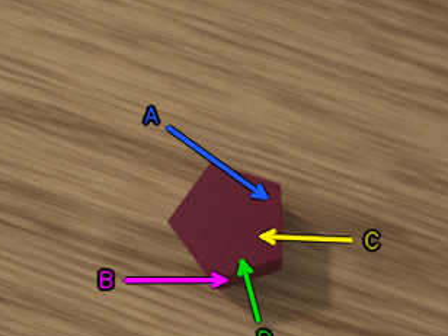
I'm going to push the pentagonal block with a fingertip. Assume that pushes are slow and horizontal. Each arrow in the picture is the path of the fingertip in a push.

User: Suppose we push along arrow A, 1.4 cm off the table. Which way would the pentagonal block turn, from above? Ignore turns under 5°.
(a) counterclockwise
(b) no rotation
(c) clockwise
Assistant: c
